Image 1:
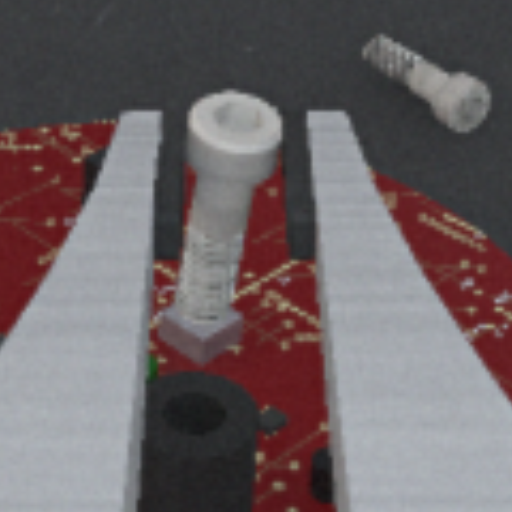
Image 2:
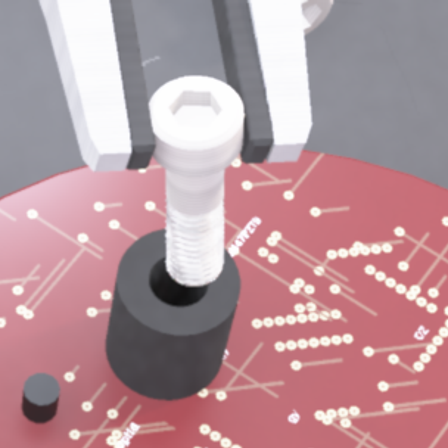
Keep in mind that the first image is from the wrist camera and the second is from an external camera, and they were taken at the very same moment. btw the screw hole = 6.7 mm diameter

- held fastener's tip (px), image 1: (202, 305)
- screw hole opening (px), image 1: (194, 413)
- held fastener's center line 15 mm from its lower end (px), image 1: (223, 195)
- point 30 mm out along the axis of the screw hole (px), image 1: (209, 167)
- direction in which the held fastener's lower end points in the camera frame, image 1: [-0.15, 0.84, 0.52]
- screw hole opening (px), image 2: (178, 280)
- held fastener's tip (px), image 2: (194, 264)
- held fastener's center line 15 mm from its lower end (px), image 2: (195, 173)
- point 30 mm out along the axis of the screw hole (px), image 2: (211, 125)
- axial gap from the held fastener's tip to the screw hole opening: 0.0105 m
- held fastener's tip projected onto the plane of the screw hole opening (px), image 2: (183, 315)
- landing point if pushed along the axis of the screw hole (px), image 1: (197, 386)

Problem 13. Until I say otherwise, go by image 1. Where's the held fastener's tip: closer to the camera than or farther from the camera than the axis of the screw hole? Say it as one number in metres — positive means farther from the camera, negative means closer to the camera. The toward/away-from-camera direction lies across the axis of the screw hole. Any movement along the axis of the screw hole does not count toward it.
0.0043

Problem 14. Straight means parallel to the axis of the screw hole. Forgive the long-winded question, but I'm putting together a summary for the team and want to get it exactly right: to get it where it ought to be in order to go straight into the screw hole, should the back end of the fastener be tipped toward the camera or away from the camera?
Away

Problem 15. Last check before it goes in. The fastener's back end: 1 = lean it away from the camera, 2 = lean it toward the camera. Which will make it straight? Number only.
1

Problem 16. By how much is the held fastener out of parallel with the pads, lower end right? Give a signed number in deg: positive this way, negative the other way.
-9

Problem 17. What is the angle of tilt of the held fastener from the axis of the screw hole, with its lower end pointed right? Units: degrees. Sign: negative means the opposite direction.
-5

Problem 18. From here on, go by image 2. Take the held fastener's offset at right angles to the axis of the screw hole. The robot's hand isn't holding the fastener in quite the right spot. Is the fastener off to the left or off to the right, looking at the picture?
It's off to the right.
